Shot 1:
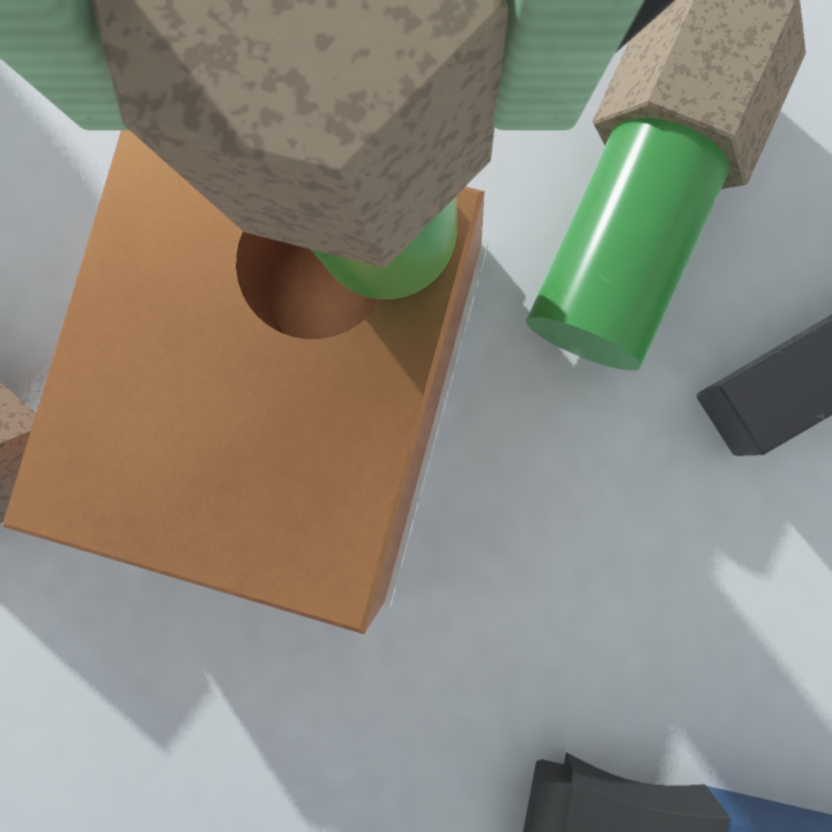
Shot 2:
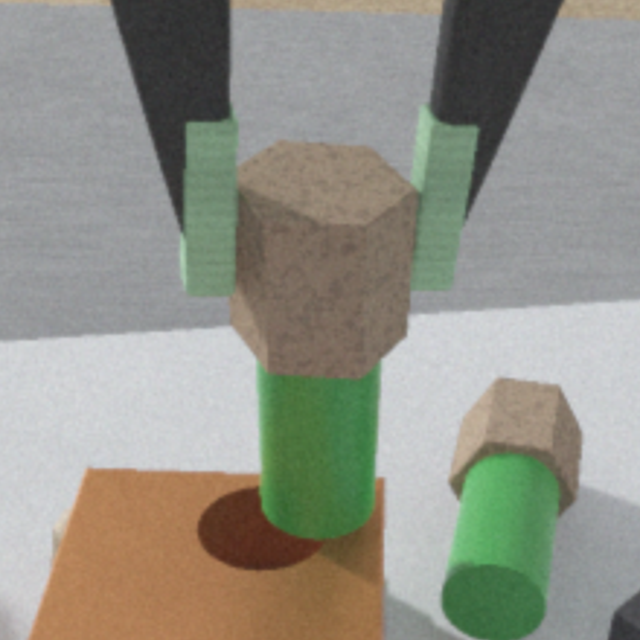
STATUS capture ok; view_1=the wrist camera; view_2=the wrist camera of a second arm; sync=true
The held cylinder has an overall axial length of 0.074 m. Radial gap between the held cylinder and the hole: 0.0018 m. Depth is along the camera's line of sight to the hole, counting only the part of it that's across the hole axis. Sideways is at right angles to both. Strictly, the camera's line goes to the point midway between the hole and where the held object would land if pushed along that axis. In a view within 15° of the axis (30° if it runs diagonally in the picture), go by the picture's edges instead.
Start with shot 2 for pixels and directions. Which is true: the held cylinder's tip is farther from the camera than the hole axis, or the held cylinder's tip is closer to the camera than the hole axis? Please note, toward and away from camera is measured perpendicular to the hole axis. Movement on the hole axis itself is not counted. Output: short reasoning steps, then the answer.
Shot 2: lower end at [318, 499], hole at [263, 526]
Shot 1: lower end at [386, 228], hole at [313, 260]
Let g be the gap along the axis, d the offset away from shot 2's camera, and s the offset to the right in shot 2
s ≈ 12.1 mm
In shot 2 it looks 5.3 mm out along the axis: 0.77 g + 0.64 d - 0.02 s = 5.3
In shot 1 it looks 13.5 mm across the axis (right is positive): 0.72 d + 0.7 s = 13.5
Solving: g = 1.4 mm, d = 7.0 mm
Answer: farther
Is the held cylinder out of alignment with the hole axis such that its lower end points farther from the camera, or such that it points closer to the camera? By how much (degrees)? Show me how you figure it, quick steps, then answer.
If it were straight, the held cylinder would be seen about 51° from end-on
It's seen about 48° from end-on
Its top leans 51 - 48 = 3° closer to the camera, so its lower end points farther from the camera
Answer: farther, 3°
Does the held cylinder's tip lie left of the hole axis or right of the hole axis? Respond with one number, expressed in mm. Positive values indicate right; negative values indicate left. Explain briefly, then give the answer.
Lower end at [318, 499], hole at [263, 526]
Gap along the axis ≈ 1.2 mm
Pushed straight in, it lands at [318, 504]
Its miss has a component of 55.6 px right
Scale that way ≈ 4.59 px/mm
Offset = 55.6 / 4.59 = 12.1 mm
Answer: 12.1
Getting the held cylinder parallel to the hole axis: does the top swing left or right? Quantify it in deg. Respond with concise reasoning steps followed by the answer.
Lower end at [318, 499]
50 mm back along its center line: [319, 303]
If it were straight, that would be at [313, 295]
The difference has a component of 5.3 px right
At about 5.27 px/mm, that's 5.3 / 5.27 = 1.0 mm
Its top leans asin(1.0 / 50) = 1° that way, so its lower end points left
Answer: left, 1°
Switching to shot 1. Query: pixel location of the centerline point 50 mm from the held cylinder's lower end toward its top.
[338, 102]
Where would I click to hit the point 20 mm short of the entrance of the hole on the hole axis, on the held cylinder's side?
[285, 222]
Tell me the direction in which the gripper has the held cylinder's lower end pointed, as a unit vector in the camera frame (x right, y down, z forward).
[0.06, 0.01, 1.00]
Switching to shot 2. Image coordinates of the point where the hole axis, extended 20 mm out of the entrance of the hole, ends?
[258, 451]
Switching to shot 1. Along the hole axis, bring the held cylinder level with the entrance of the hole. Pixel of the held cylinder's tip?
[387, 231]
